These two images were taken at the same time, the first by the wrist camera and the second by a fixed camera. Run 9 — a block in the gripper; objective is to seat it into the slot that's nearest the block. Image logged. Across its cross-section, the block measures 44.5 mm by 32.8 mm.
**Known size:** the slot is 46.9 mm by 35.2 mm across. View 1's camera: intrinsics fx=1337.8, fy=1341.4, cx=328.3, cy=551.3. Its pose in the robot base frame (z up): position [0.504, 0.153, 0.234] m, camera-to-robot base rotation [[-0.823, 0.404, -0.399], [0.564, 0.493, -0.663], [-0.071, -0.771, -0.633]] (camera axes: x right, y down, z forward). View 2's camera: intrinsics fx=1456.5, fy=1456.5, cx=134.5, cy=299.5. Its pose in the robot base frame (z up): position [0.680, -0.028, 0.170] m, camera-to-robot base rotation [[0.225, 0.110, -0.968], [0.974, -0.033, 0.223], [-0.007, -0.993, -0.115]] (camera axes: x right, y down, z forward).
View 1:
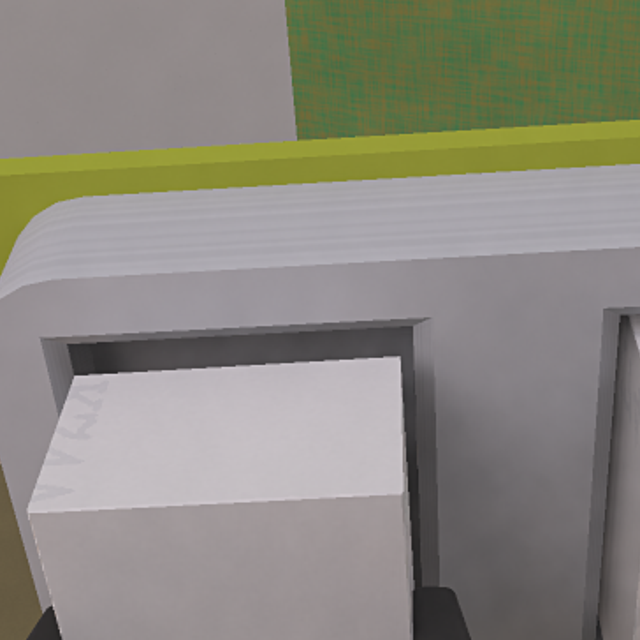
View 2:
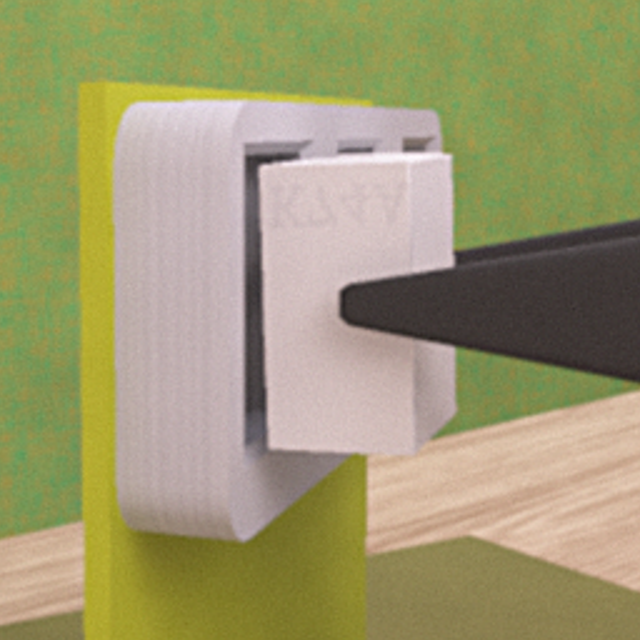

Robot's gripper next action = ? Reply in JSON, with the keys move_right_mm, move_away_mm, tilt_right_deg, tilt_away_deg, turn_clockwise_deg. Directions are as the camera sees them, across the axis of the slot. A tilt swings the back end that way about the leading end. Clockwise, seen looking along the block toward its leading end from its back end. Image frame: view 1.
{"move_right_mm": -0.2, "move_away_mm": -0.2, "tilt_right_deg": 1, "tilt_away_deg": 2, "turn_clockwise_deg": 1}
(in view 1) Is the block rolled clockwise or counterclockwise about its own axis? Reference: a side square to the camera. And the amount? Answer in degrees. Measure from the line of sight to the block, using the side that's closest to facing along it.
Counterclockwise, 12 deg
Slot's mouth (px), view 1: (261, 529)
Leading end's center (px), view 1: (261, 542)
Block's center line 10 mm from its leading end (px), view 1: (255, 601)
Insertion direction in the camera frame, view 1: [0.02, -0.64, 0.77]
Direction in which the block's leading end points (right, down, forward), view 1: [0.03, -0.61, 0.79]
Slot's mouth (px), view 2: (281, 294)
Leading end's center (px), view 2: (293, 296)
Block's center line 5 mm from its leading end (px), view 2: (322, 296)
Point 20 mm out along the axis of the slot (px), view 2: (400, 299)
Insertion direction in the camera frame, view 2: [-0.92, -0.04, 0.38]
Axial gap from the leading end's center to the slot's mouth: 2.2 mm
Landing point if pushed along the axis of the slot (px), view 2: (281, 295)
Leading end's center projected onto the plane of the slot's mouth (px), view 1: (262, 530)
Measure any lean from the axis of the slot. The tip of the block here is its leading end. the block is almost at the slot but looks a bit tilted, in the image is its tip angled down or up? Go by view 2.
its tip is angled down.
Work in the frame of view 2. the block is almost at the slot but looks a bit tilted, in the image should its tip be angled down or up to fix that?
its tip should be angled up.
